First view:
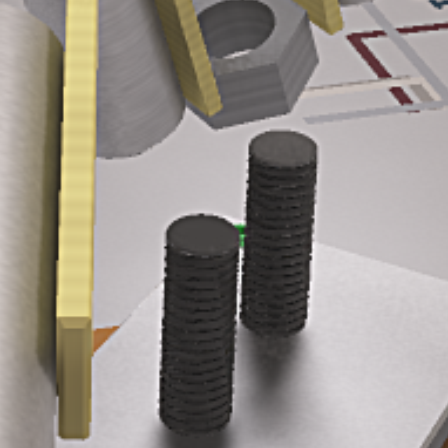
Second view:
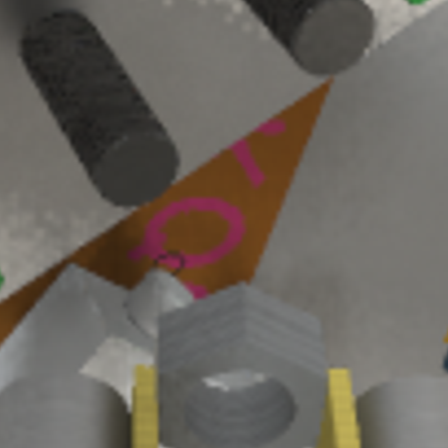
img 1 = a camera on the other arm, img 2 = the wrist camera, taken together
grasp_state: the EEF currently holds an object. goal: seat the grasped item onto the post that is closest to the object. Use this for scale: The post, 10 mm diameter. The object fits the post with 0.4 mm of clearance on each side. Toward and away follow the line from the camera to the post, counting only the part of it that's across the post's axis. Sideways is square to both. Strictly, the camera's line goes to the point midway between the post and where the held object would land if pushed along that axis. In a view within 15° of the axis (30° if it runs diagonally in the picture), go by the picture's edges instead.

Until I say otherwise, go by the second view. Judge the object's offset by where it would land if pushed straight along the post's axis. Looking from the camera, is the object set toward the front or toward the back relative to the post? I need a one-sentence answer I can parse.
It is set toward the back.
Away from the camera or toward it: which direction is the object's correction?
Toward the camera.
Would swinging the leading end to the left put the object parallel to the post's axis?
yes
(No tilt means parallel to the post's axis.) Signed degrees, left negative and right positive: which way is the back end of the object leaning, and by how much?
-18.5°
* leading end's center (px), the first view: [245, 79]
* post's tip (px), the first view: [203, 232]
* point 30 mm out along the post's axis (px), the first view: [212, 24]
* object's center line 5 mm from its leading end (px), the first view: [237, 49]
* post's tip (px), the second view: [138, 172]
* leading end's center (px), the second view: [234, 350]
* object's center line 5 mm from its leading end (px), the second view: [237, 385]
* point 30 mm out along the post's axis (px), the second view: [247, 344]
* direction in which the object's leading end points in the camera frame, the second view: [-0.01, -0.68, 0.73]
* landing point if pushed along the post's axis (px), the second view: [149, 211]
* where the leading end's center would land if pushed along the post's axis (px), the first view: [236, 250]
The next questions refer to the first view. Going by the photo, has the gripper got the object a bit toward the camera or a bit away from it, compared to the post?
A bit toward the camera, 3.7 mm.
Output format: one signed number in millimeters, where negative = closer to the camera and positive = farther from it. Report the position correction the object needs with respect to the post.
3.7
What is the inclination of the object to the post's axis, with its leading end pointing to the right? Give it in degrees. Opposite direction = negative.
14.1
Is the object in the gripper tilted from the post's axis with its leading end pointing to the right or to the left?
right
